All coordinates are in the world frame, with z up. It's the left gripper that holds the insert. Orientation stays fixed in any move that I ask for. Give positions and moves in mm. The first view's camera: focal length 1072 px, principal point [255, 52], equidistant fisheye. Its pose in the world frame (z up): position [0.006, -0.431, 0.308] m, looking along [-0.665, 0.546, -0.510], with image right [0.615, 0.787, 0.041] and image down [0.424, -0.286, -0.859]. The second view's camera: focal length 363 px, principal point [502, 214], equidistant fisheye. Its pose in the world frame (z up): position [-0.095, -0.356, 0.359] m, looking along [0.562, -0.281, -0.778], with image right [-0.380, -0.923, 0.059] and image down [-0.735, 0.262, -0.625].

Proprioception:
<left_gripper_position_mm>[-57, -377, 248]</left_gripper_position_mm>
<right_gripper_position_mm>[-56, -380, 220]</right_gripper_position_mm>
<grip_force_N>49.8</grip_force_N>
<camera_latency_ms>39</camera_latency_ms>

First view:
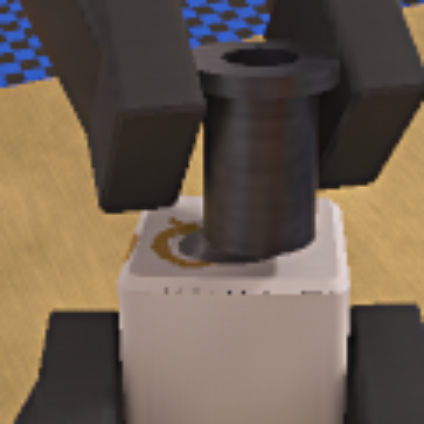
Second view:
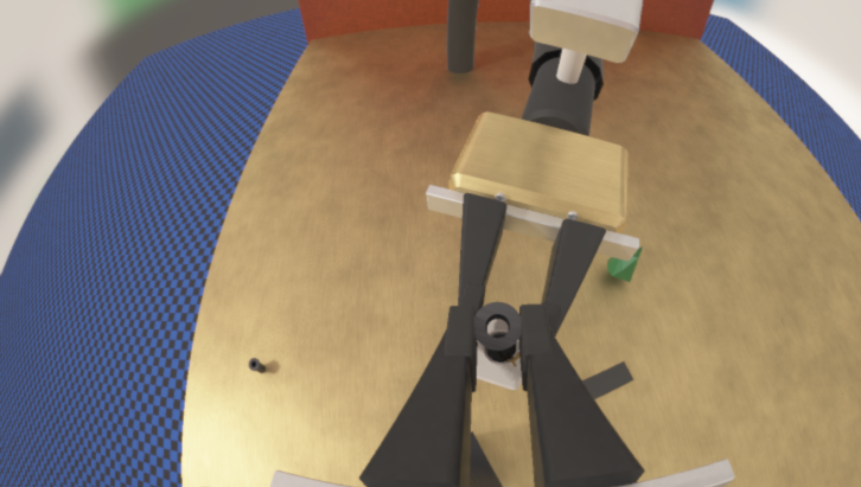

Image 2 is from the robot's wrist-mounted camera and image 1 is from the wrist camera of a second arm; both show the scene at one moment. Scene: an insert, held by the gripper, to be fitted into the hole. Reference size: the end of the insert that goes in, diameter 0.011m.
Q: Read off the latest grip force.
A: 49.8 N

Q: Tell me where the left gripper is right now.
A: [-57, -377, 248]

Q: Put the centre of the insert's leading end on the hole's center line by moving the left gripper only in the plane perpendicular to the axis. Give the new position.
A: [-63, -376, 246]
